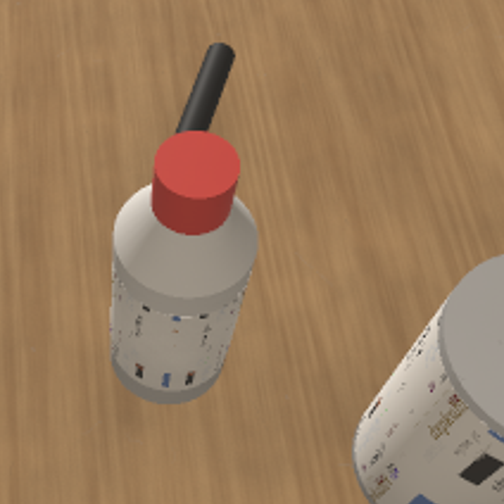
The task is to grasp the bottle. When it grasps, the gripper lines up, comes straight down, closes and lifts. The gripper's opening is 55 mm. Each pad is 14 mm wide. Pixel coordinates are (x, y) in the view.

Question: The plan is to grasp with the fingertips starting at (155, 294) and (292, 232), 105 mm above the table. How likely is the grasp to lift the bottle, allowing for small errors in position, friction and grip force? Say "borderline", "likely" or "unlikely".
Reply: unlikely
